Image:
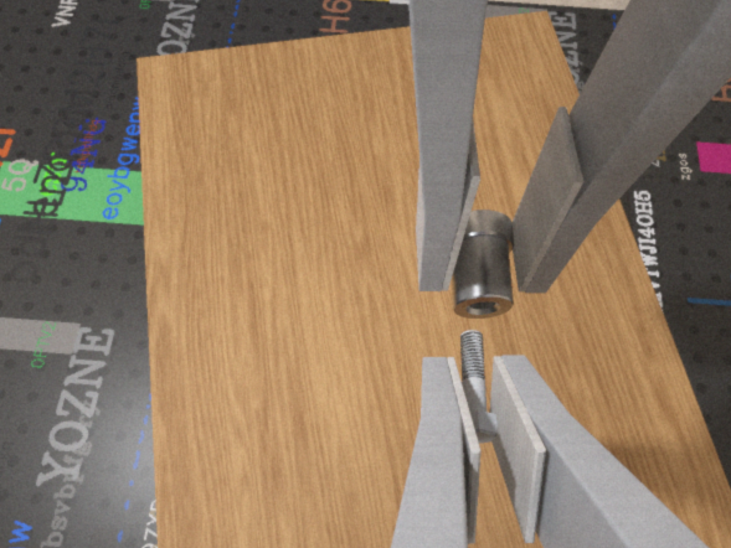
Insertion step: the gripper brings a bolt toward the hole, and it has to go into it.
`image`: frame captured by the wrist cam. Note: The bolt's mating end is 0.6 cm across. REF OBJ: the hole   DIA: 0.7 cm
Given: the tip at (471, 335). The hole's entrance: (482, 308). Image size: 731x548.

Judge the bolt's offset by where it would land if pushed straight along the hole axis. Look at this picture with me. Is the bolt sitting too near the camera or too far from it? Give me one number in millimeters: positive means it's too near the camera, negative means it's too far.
+2.0 mm

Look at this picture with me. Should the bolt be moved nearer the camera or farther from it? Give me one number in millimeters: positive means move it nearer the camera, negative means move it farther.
-2.0 mm

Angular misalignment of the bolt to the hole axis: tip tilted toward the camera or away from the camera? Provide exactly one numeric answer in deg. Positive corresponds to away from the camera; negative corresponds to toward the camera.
10

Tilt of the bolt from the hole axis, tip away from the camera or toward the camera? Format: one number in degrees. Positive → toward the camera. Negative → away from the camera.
-10

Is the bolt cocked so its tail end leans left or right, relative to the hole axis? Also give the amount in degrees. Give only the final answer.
left, 1°

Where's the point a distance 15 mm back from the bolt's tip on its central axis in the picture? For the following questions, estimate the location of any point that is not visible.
(473, 387)

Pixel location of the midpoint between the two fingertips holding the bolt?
(471, 395)

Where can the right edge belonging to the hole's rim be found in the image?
(496, 307)

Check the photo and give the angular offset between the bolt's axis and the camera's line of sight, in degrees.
61°

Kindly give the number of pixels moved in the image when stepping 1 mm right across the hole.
3.8

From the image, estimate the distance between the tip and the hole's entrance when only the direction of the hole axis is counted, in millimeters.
8.1 mm

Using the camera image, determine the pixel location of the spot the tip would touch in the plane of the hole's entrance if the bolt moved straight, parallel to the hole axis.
(469, 306)
